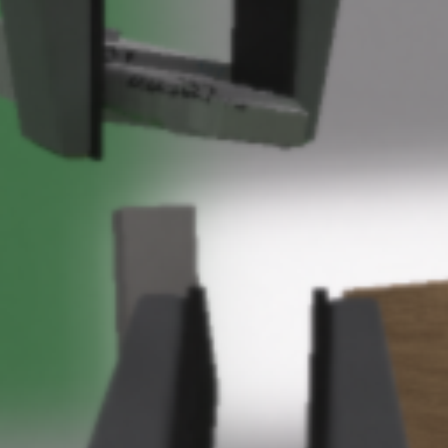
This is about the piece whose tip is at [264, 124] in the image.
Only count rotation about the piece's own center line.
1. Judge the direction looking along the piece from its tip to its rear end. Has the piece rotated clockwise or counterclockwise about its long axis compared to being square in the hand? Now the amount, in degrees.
Clockwise, 9°
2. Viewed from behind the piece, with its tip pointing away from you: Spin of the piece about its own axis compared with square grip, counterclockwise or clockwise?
Counterclockwise
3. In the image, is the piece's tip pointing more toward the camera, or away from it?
Toward
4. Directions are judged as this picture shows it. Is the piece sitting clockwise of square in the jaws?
Yes
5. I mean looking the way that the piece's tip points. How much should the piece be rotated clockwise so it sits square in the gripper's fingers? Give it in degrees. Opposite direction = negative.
9
